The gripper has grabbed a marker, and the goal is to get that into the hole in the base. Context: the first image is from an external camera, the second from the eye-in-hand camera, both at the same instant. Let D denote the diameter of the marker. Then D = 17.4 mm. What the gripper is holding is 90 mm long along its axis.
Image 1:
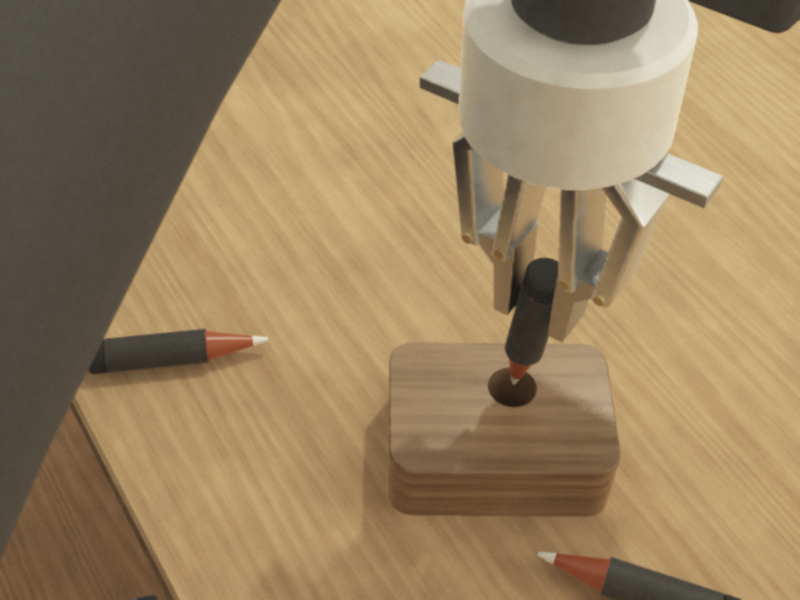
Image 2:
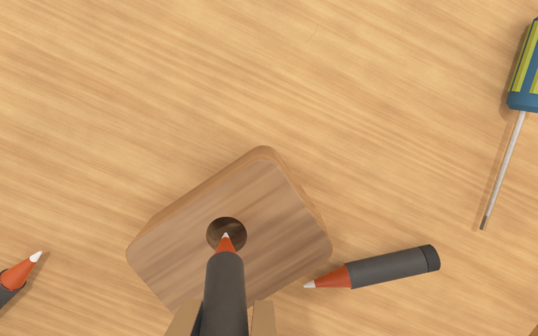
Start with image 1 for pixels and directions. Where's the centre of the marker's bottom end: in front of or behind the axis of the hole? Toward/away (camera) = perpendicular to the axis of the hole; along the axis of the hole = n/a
behind
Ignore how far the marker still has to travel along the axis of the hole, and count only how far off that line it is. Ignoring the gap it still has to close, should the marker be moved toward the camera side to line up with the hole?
Yes
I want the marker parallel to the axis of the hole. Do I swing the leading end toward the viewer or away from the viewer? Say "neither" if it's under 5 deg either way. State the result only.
toward
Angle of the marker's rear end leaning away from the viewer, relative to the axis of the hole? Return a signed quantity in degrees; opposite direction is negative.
-6.0
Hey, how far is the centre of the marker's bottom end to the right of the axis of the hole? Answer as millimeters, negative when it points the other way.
0.4
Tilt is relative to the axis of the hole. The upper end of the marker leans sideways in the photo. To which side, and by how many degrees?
Right, 4.1°
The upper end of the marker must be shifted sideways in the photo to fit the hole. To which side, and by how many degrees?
Left, 4.1°
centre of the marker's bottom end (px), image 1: (513, 382)
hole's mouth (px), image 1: (512, 387)
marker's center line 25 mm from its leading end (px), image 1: (522, 355)
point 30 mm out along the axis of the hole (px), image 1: (518, 347)
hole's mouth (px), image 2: (226, 235)
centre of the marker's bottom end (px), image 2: (225, 233)
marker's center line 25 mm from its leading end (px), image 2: (225, 260)
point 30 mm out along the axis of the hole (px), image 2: (219, 264)
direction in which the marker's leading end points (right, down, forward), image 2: [-0.11, -0.33, 0.94]
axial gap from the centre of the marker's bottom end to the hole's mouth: 1.2 mm
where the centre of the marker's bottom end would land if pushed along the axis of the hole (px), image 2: (225, 232)
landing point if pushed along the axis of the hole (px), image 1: (513, 384)
